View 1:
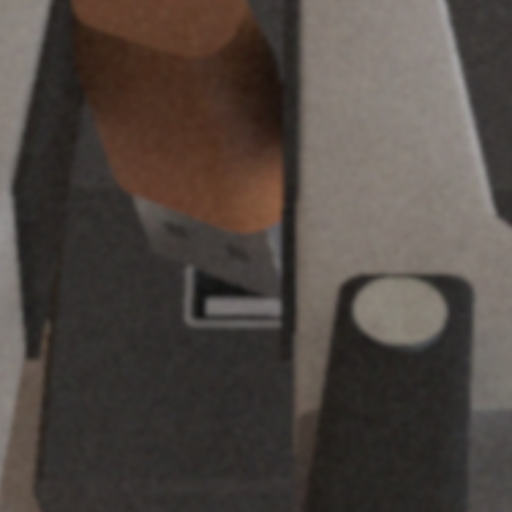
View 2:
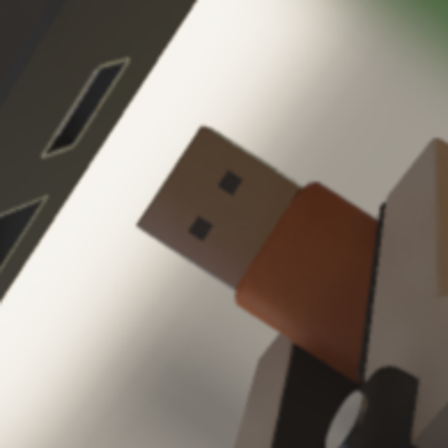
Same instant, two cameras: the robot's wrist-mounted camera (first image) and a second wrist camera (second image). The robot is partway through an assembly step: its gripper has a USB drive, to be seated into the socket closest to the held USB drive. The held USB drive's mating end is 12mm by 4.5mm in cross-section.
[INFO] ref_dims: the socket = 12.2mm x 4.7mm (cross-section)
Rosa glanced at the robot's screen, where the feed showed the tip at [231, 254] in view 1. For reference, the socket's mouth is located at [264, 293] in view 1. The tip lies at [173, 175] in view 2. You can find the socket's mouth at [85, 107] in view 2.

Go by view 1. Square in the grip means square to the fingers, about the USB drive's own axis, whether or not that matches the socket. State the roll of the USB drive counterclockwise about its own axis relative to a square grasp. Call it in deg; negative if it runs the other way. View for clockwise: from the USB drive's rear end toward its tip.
-25
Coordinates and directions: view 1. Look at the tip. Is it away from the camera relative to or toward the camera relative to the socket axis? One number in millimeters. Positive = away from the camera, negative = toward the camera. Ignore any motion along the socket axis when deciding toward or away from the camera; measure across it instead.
-1.5
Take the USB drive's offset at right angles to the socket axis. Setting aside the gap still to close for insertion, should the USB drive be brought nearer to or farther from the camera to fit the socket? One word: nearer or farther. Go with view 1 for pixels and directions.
farther
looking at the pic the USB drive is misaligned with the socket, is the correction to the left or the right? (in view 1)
to the right
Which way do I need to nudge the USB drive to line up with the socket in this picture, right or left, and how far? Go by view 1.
Right, 2.5 mm
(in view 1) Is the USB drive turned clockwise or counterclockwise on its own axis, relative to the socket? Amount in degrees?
25 degrees clockwise
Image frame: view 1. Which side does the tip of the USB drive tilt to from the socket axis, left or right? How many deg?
7 degrees right
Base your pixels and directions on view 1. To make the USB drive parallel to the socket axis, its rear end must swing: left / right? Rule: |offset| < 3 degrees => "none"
right
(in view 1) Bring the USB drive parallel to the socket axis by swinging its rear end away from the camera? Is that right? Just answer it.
no
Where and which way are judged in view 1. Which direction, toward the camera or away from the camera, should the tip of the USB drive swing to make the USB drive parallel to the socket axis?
away
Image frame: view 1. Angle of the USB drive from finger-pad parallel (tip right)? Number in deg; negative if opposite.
7
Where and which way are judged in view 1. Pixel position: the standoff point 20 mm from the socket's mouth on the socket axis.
[262, 194]
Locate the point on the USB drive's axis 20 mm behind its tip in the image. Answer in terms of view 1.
[189, 112]
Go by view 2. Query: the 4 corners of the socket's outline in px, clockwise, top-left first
[98, 68], [127, 60], [73, 144], [43, 155]
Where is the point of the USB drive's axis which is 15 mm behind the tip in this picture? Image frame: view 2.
[298, 256]
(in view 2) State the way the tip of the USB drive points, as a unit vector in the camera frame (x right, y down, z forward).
[-0.85, -0.53, 0.06]
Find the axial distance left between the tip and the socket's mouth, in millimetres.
12.5
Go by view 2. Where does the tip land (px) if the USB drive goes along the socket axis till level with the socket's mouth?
[86, 93]
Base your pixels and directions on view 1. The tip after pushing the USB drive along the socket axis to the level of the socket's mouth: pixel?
[235, 312]
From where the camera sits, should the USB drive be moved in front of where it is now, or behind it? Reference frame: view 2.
behind
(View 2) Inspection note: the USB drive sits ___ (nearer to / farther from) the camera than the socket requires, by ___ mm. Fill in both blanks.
Nearer to, 2.7 mm
